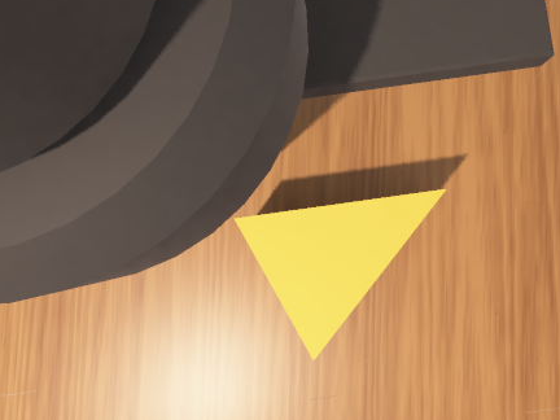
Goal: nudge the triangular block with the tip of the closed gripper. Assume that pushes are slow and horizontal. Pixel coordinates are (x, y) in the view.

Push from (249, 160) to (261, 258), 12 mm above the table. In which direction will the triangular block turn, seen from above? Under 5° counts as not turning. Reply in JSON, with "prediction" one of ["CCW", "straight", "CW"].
{"prediction": "CCW"}
